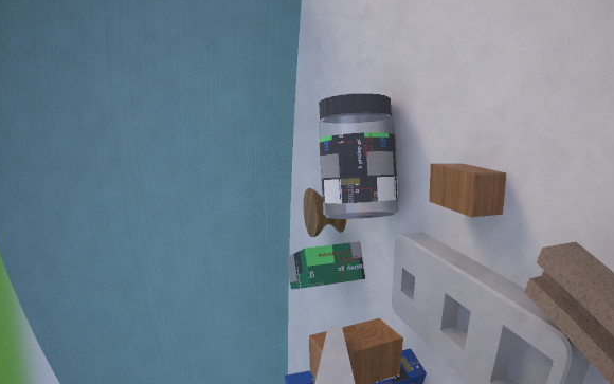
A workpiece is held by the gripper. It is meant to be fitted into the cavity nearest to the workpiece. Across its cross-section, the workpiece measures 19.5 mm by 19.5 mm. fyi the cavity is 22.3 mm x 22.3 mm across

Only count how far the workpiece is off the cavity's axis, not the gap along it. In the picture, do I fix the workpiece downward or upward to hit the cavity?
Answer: Fix it upward in the picture.

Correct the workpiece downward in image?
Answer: No

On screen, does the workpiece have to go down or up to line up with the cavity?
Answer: Up

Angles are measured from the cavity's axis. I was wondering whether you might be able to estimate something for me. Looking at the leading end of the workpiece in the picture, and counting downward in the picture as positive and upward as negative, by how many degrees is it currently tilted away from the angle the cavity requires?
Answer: -3°

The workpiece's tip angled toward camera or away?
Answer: away

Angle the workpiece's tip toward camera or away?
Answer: toward

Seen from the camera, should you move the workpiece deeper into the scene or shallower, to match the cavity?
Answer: Deeper

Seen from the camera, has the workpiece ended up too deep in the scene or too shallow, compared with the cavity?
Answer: Too shallow
